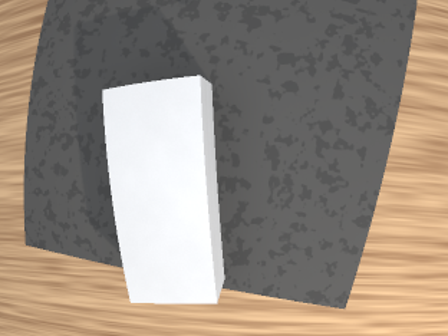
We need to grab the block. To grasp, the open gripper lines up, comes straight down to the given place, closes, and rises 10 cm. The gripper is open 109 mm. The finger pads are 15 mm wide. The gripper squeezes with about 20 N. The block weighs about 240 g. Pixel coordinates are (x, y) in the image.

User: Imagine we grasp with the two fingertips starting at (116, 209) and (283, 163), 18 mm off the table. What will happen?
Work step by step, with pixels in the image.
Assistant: Way in: clear.
The fingers overlap it by 18 mm from their tips.
Width at the pads: 58 mm
Once gripped, the pads press on it about 5° from head-on.
Weight: about 240 g
Center of mass: (166, 193), 1 mm horizontally from the middle of where it's gripped
The pads can hold that.
Answer: It's held firmly, and lifts cleanly.
